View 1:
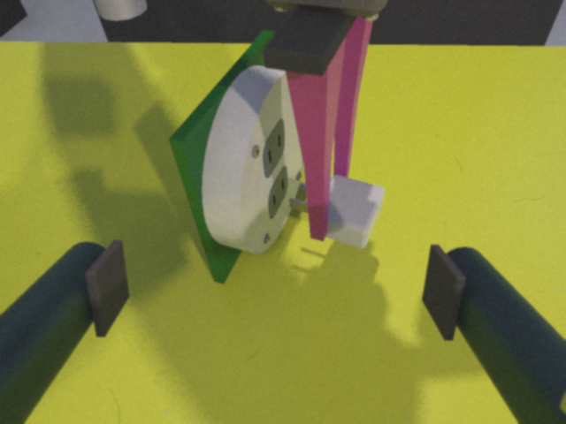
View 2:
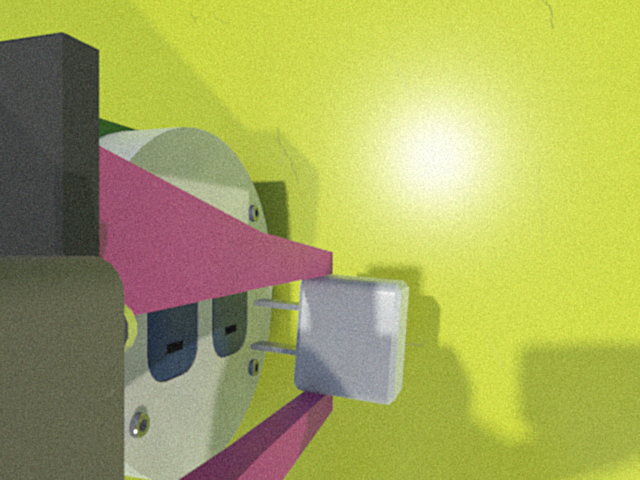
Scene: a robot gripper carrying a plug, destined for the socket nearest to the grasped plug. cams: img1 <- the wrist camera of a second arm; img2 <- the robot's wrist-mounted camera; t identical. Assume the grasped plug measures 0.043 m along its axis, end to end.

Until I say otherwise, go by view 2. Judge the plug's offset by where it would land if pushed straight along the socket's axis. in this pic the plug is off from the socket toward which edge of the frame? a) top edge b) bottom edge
b

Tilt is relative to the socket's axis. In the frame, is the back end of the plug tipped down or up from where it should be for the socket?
down

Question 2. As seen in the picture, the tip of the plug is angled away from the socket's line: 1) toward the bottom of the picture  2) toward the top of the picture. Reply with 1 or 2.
2

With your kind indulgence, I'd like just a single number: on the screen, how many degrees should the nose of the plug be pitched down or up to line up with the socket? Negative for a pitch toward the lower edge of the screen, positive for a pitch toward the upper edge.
-4.0°

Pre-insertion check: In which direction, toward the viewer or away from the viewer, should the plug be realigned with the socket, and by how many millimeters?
Away from the viewer, 4.2 mm

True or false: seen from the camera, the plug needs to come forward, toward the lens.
False
